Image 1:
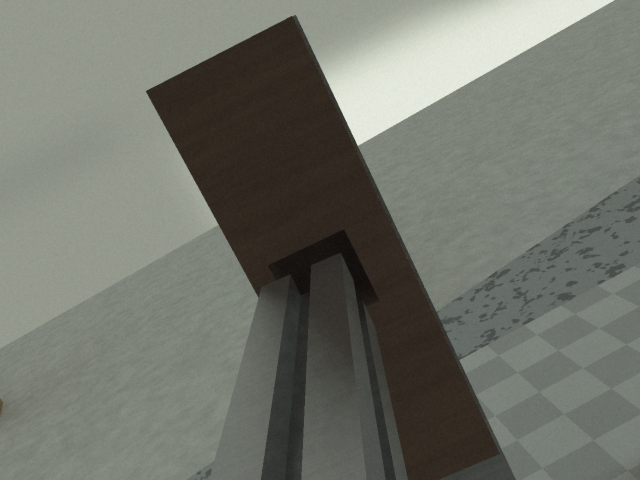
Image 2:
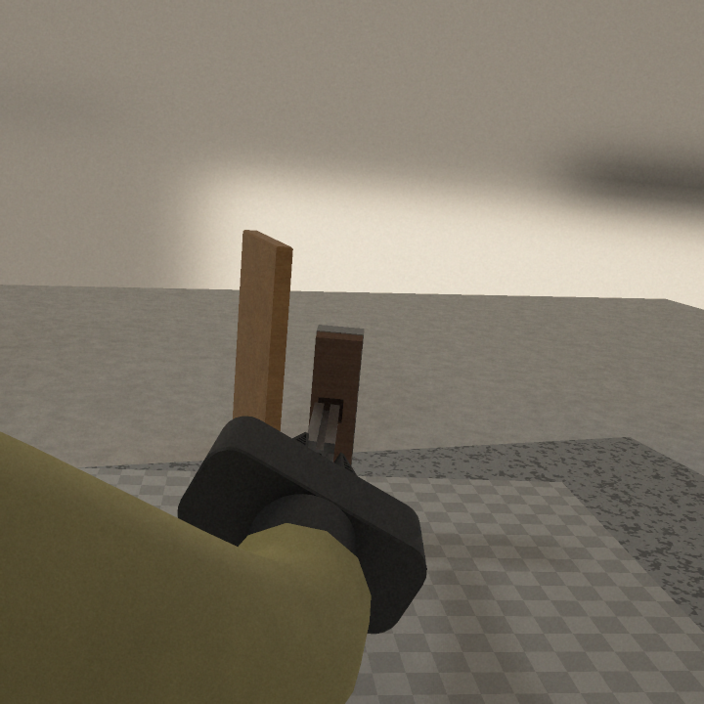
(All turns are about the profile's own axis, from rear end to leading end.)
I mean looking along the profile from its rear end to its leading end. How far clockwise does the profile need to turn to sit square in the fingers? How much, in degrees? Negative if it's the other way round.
24.3
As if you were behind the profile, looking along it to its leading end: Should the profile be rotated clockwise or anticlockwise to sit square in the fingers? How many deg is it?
clockwise, 24.3°
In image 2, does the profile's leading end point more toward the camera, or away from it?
away
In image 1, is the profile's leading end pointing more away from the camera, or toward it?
away
